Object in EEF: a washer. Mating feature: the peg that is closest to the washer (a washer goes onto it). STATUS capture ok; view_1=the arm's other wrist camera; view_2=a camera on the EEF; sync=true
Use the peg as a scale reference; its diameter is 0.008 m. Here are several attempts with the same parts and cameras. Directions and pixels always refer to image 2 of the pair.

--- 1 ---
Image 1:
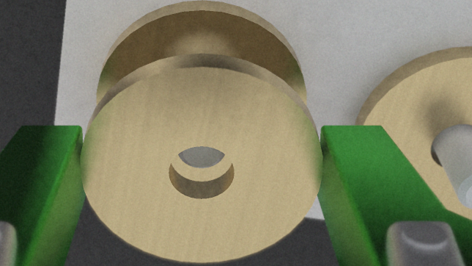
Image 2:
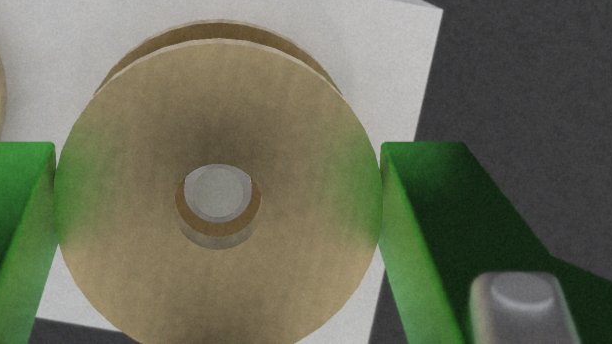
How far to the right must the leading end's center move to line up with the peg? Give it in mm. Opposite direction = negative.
0

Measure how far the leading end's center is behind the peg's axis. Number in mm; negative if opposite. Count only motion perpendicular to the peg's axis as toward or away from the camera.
0

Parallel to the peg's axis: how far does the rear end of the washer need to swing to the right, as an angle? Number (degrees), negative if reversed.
0
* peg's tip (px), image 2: [217, 192]
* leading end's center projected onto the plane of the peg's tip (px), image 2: [217, 192]

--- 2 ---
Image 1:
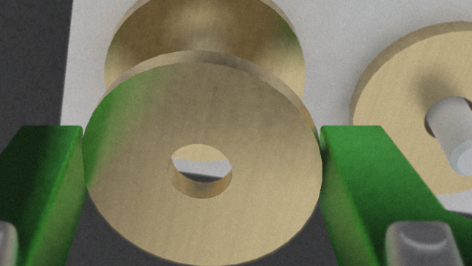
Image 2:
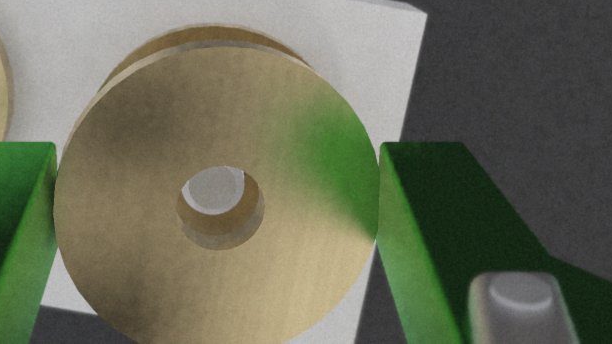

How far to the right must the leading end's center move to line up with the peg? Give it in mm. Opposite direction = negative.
-1

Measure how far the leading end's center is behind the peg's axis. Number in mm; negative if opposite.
-1

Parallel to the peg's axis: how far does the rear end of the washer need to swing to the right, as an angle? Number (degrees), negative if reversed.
-7
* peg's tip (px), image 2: [212, 186]
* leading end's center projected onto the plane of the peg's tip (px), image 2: [216, 175]

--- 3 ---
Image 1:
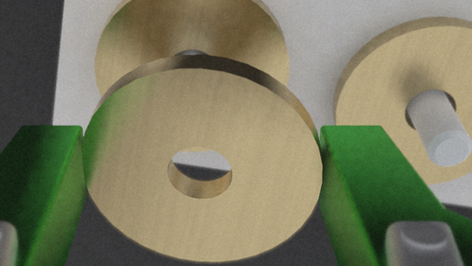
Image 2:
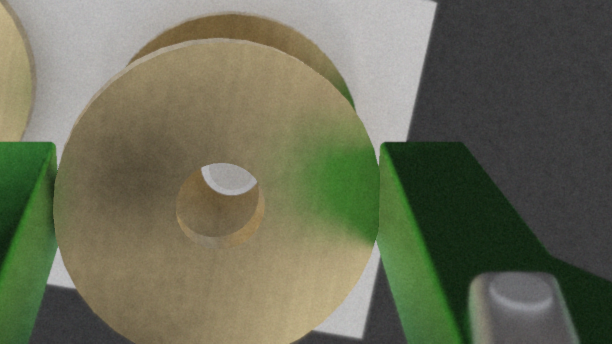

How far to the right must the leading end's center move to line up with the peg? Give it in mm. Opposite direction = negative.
2

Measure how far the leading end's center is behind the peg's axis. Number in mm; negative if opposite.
0

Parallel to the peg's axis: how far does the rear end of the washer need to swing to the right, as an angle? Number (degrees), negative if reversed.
-6
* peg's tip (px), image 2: [231, 167]
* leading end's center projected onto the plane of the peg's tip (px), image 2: [216, 166]

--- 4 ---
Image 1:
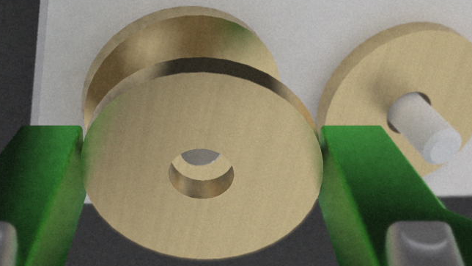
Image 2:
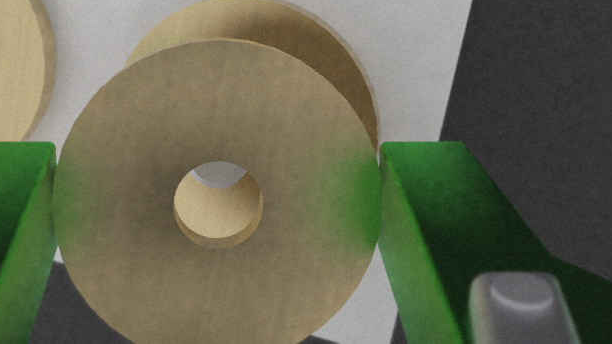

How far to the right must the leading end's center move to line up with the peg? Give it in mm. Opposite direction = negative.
-2

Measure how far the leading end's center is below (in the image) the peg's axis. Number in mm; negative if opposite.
3

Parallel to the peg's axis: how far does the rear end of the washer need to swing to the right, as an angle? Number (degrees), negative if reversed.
-17
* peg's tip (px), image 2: [213, 159]
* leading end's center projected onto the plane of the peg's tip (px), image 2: [228, 182]
